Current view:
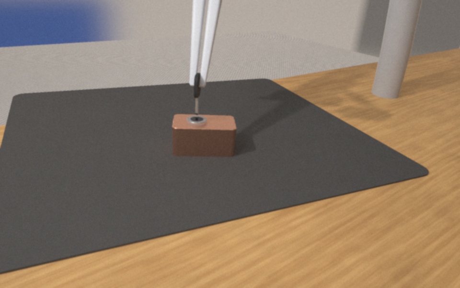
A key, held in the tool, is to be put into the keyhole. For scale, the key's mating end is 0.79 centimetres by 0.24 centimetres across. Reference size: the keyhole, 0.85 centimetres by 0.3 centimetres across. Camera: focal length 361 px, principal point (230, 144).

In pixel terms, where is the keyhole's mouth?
(196, 119)

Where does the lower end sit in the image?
(197, 114)

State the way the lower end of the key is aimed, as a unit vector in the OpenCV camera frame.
[-0.05, 0.92, 0.39]

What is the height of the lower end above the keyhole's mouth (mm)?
5

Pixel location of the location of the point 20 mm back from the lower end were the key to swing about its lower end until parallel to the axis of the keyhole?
(197, 96)

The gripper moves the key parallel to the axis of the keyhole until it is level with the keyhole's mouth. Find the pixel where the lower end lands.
(196, 119)

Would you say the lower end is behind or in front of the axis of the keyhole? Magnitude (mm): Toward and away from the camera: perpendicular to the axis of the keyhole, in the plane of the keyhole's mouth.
Can't tell exactly from this view: somewhere between 10 mm in front and 2 mm behind. I'd look again from closer, or from another side.

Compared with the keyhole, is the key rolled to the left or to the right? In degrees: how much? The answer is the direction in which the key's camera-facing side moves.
Unclear from this view: probably between 58° left and 4° right. A closer look or another angle would help.
